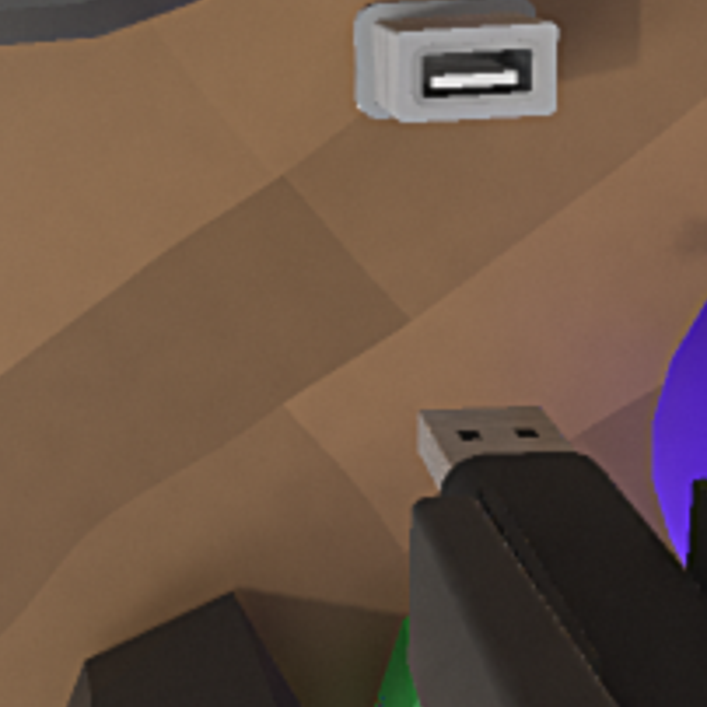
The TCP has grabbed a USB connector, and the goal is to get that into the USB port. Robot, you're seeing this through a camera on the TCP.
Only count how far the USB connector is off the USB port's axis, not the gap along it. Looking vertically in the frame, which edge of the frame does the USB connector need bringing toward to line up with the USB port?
The top edge

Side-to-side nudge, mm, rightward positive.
5.4 mm

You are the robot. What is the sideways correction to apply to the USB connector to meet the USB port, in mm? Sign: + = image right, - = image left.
+5.4 mm
